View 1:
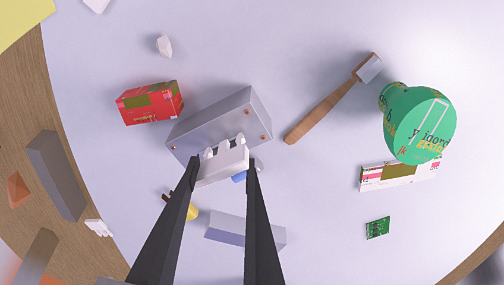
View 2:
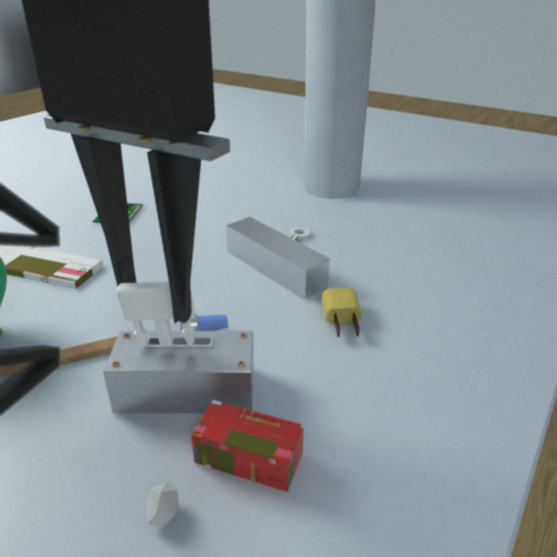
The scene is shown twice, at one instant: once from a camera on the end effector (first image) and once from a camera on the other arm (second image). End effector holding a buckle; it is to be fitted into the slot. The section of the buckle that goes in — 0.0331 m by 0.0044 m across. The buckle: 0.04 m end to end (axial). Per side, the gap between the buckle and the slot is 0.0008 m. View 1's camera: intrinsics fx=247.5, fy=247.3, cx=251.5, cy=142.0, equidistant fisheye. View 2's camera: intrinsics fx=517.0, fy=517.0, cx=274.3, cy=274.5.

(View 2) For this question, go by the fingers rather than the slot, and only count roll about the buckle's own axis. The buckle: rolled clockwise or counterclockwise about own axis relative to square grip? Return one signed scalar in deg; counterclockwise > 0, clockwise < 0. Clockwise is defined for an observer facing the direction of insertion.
28
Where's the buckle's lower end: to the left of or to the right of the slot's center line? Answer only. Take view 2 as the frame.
left
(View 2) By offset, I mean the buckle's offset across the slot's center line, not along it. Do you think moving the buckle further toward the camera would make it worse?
Yes
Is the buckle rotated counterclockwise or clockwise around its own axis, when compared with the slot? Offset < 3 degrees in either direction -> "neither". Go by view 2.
neither
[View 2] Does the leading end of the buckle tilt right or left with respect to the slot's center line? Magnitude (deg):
5 degrees right
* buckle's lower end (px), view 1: (224, 142)
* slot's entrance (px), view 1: (222, 148)
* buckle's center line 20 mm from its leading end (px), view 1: (222, 158)
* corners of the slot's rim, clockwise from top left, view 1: (201, 153), (240, 136), (244, 142), (206, 158)
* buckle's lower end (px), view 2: (167, 342)
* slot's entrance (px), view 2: (179, 341)
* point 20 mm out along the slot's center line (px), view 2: (176, 312)
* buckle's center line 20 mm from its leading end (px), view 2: (160, 315)
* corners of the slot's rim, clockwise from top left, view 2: (149, 337), (210, 337), (209, 344), (147, 344)
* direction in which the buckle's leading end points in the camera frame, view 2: [0.07, 0.81, 0.58]
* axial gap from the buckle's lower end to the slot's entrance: 2.9 mm
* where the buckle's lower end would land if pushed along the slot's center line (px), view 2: (167, 347)
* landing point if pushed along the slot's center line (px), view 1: (225, 140)
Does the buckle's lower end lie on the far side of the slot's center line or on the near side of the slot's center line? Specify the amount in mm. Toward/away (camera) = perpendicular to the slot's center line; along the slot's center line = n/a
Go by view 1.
7.7 mm to the near side
